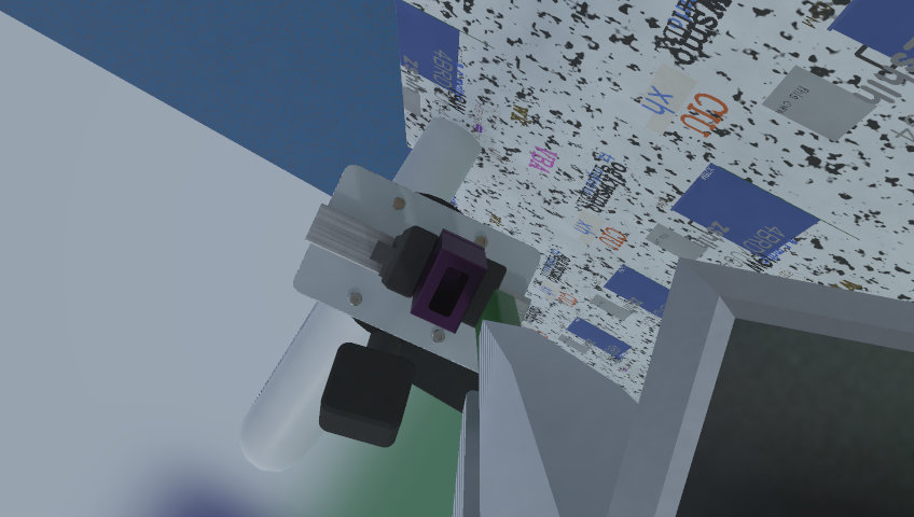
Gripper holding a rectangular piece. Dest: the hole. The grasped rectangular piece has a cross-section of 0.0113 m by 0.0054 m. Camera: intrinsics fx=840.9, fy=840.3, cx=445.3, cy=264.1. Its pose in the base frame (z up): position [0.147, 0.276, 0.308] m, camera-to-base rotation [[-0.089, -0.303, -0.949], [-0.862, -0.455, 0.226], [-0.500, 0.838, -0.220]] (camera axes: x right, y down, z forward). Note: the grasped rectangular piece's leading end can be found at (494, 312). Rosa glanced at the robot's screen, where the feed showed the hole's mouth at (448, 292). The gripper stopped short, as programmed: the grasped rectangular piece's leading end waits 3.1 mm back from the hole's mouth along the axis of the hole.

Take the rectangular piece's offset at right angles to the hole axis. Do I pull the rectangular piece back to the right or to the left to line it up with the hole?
left

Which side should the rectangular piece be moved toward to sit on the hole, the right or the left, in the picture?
left

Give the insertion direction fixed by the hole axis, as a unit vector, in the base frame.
[-0.84, 0.33, -0.43]

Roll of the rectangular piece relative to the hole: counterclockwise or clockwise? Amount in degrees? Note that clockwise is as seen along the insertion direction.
0.1° clockwise

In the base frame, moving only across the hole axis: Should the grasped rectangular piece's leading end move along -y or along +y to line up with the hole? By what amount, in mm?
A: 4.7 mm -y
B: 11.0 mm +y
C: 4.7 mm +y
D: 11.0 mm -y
B

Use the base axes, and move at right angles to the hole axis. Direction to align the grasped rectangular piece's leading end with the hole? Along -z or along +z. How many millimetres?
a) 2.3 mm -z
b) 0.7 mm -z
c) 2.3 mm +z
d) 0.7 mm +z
c

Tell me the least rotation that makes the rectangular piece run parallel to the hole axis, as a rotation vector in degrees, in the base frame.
[0, 0, 0]

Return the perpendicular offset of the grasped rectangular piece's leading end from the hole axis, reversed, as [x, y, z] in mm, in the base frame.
[3.1, 11.0, 2.3]

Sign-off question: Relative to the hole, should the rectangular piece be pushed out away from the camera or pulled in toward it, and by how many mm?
In toward the camera, 4.9 mm

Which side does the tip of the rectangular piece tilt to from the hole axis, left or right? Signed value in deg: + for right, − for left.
0.0

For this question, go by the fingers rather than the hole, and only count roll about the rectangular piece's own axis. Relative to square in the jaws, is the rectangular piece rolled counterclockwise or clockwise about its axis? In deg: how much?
14.3° clockwise
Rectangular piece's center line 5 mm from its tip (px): (495, 319)
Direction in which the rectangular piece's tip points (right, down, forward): [0.01, -0.26, 0.97]
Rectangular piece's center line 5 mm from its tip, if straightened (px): (495, 319)
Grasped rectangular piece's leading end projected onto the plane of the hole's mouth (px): (494, 308)
